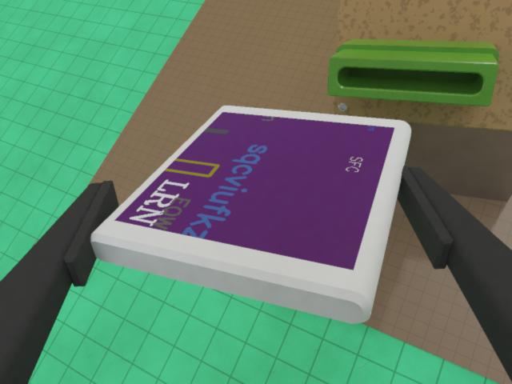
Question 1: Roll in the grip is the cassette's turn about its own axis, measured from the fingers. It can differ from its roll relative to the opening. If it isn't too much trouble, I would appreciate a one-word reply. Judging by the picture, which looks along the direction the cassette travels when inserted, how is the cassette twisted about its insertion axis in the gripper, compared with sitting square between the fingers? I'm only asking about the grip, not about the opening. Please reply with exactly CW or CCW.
CCW
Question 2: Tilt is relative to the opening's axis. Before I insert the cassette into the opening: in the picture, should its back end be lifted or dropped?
Lifted
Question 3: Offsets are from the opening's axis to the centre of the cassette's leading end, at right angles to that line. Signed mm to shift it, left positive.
-18.9 mm
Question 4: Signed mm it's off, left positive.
18.9 mm
